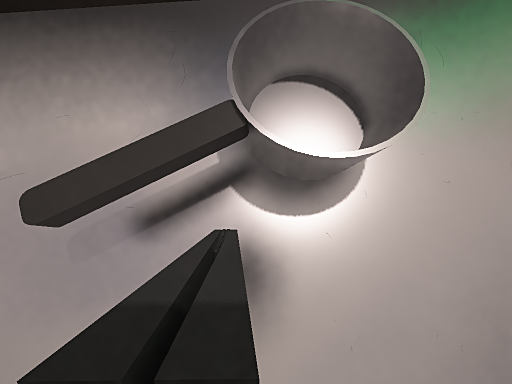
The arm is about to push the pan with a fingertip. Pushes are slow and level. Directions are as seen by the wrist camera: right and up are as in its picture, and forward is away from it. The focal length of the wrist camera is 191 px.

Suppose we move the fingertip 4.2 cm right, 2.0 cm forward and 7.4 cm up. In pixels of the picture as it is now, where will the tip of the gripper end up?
[293, 122]

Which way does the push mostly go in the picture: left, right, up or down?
up

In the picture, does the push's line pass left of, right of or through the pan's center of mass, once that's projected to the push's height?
Through it

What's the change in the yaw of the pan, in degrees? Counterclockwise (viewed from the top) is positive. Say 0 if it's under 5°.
0

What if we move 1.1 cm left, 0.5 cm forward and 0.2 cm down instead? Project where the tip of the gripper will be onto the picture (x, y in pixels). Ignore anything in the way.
[210, 239]

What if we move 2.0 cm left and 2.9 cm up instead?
[192, 188]

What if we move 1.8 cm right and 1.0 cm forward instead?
[257, 234]

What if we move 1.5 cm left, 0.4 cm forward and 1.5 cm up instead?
[203, 210]

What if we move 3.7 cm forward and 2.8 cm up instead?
[234, 189]
